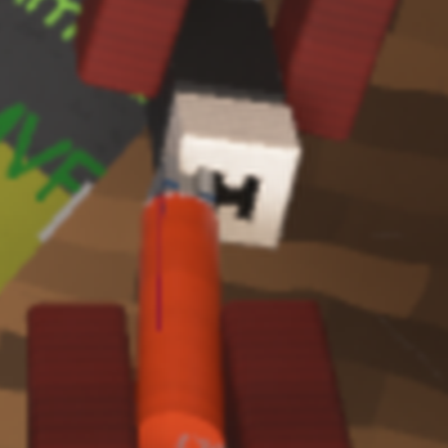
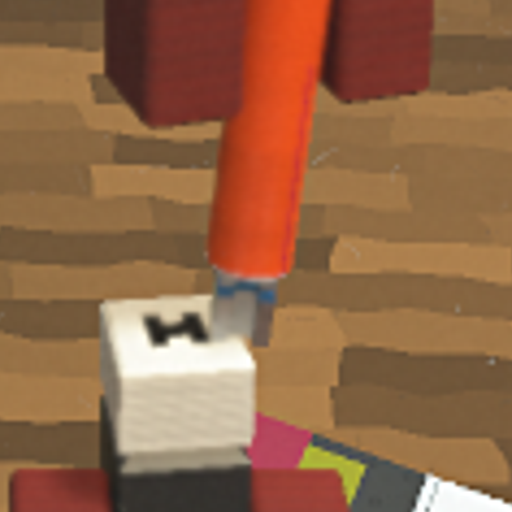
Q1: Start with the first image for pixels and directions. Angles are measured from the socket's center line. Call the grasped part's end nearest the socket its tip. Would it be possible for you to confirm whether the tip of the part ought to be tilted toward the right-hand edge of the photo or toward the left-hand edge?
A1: It ought to be tilted toward the left-hand edge.
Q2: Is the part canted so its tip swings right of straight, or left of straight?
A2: Right
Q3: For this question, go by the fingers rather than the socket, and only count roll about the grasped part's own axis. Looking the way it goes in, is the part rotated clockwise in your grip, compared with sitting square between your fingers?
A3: Yes
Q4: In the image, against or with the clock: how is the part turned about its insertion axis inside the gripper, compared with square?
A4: with the clock
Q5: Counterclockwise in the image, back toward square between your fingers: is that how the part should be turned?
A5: Yes
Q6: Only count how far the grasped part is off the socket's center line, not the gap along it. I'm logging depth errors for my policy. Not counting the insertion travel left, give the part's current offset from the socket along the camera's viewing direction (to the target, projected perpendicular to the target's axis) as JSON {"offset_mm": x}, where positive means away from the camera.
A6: {"offset_mm": -3}
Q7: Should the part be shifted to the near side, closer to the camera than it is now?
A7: No
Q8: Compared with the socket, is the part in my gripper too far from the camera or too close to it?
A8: It's too close to the camera.
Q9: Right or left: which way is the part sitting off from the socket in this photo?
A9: left
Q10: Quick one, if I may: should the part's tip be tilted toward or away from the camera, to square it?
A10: Toward
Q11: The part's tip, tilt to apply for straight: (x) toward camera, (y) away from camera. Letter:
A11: x
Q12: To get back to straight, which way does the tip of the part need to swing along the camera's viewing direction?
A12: Toward the camera
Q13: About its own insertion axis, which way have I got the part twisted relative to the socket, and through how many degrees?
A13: Clockwise, through 10 degrees.
